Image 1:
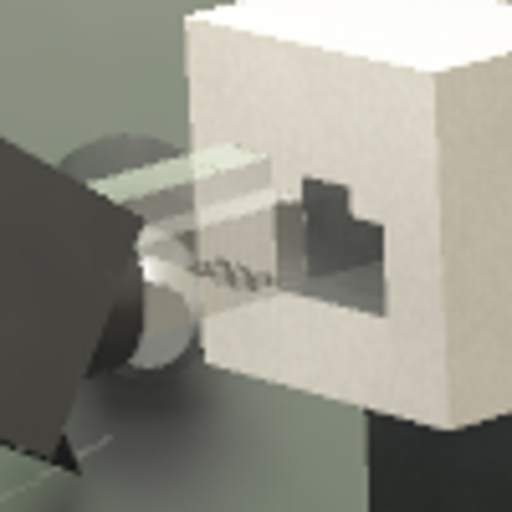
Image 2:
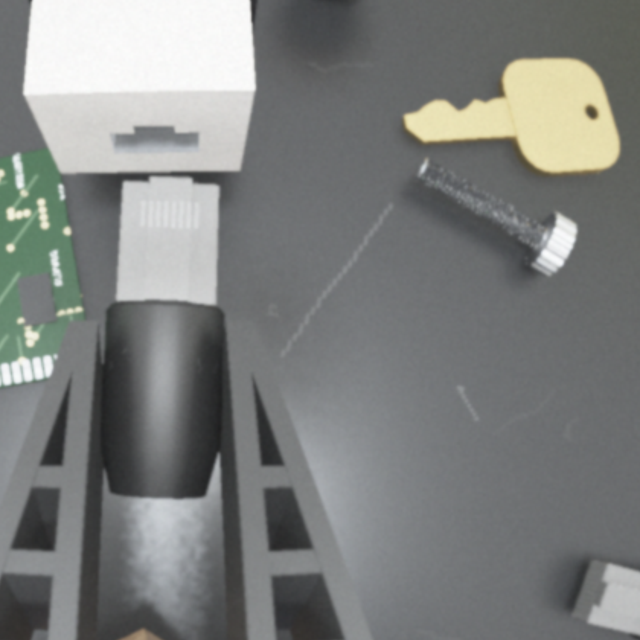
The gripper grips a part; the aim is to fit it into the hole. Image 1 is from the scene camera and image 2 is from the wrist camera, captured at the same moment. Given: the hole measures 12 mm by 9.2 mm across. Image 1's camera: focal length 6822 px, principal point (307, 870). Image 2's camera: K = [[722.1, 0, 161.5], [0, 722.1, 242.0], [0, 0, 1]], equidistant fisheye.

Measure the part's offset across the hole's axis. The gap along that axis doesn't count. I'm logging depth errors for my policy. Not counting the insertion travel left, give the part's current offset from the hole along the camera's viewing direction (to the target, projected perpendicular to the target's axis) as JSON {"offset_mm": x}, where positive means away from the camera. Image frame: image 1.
{"offset_mm": -3.6}
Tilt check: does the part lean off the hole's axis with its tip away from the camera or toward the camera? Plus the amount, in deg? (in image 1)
3 degrees toward
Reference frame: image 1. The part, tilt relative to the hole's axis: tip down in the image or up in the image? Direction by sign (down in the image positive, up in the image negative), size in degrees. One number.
-1
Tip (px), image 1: (255, 223)
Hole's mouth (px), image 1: (329, 257)
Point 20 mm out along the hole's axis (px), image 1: (117, 317)
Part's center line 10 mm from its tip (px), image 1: (144, 256)
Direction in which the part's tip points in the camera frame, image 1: [0.78, -0.29, 0.56]
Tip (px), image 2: (170, 190)
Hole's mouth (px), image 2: (155, 143)
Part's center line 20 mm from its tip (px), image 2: (164, 349)
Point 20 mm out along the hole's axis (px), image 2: (155, 287)
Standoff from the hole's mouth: 8.6 mm
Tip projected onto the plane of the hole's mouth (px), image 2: (170, 128)
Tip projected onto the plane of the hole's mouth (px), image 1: (346, 198)
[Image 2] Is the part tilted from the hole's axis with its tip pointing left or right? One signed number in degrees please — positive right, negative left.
2
